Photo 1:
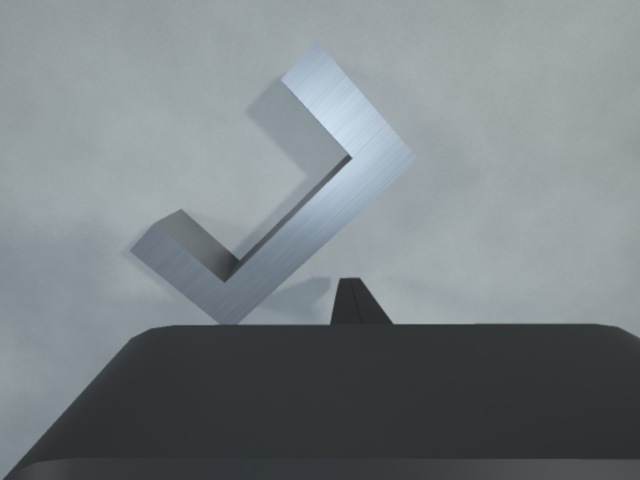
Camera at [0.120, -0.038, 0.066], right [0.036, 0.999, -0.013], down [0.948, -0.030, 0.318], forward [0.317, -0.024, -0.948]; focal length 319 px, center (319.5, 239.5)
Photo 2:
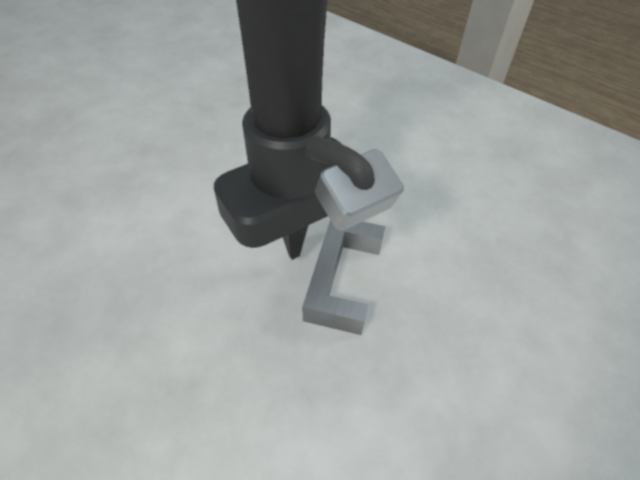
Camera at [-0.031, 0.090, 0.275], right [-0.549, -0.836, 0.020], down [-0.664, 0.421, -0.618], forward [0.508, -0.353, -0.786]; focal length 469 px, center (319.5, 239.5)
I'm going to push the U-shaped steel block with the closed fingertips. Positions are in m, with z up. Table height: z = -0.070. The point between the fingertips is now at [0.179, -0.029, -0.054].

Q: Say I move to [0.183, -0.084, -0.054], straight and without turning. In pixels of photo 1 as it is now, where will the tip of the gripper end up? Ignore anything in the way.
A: [220, 295]

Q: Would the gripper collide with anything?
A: Yes.
